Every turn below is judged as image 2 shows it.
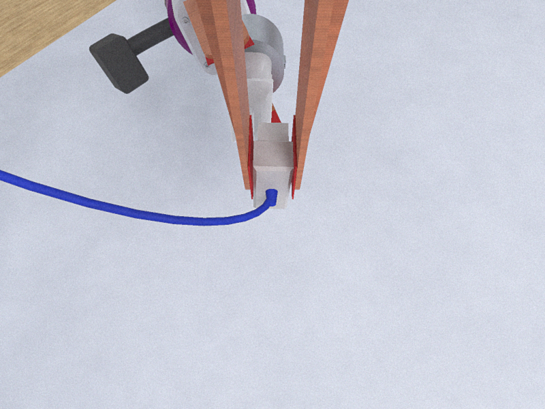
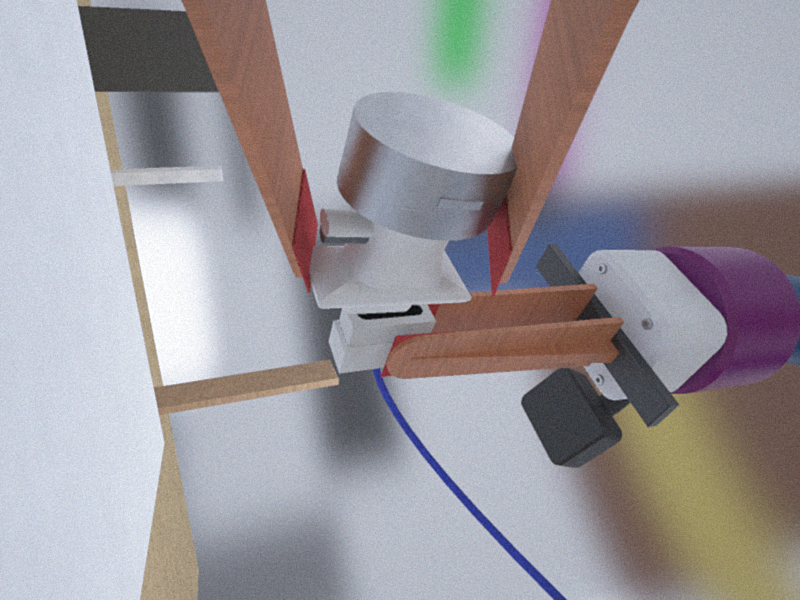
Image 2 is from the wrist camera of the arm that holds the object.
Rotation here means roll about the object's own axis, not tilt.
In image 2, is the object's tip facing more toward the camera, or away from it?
away

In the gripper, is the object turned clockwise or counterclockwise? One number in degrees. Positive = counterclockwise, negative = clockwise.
21
